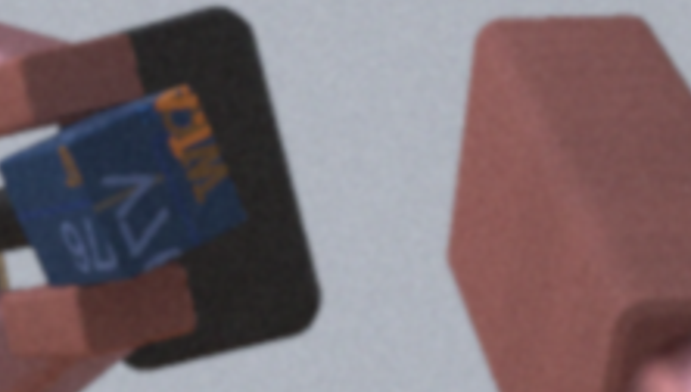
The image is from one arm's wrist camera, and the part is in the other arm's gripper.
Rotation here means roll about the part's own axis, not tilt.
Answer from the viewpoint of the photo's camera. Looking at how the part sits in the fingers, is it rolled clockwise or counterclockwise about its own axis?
counterclockwise

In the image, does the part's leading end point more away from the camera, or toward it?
toward

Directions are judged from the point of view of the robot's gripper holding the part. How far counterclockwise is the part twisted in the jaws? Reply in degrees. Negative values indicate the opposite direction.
-11.1
